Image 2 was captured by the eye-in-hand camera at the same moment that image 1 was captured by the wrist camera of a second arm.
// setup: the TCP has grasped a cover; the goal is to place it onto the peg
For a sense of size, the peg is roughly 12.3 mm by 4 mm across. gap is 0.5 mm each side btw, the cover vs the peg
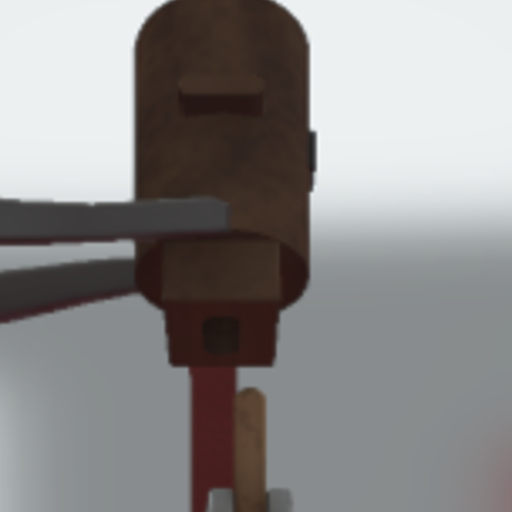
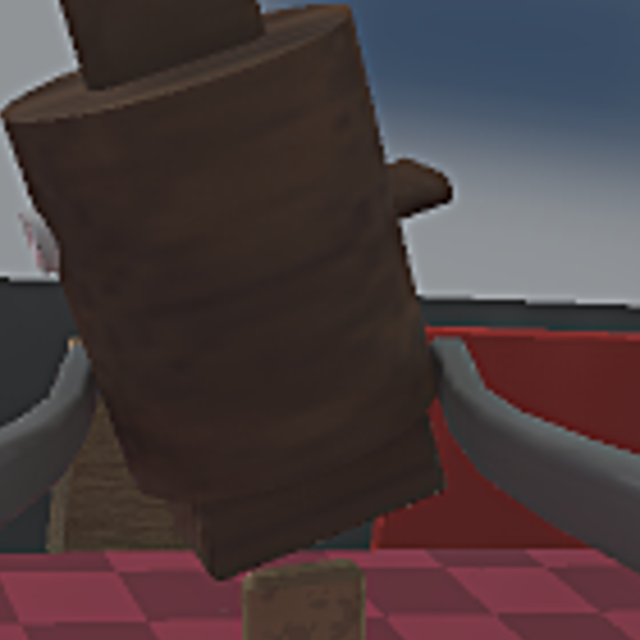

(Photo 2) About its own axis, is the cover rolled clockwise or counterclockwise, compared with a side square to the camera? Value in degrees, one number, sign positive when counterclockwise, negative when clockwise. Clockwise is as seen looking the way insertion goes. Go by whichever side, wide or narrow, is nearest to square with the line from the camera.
+13
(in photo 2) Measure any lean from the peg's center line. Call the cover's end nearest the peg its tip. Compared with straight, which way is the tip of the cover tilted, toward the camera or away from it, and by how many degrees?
Away from the camera, 5°
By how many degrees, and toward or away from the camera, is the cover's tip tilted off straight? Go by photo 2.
5 degrees, away from the camera.
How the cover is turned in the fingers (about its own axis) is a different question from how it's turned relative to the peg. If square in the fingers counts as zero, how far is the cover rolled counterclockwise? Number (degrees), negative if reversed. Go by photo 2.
+18
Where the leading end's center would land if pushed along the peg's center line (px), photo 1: (221, 392)
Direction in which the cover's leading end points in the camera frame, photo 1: [0.01, 0.92, -0.38]
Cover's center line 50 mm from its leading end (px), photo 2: (160, 2)
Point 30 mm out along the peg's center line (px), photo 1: (248, 172)
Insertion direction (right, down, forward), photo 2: [0.02, 0.99, 0.17]
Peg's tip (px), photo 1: (249, 391)
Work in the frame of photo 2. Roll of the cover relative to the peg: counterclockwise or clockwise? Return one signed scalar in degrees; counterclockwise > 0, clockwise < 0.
+1
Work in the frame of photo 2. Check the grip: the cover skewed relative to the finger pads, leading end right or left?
Right
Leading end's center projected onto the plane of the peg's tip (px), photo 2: (309, 583)
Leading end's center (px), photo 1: (221, 336)
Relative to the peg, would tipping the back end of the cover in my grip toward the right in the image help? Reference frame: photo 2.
Yes
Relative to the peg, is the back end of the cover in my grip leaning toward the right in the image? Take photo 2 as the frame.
No
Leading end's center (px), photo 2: (308, 508)
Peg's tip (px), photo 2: (302, 567)
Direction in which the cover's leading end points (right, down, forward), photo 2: [0.27, 0.93, 0.23]
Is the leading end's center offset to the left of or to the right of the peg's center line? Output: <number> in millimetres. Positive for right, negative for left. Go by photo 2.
+0.6
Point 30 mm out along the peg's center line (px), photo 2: (299, 266)
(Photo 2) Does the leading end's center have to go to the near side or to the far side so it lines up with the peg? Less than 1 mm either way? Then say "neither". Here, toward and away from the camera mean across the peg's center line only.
Far side
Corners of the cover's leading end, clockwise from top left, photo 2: (172, 525), (390, 438), (451, 489), (216, 585)
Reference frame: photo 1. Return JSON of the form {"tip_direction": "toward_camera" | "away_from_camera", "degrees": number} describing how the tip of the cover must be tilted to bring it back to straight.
{"tip_direction": "away_from_camera", "degrees": 15}
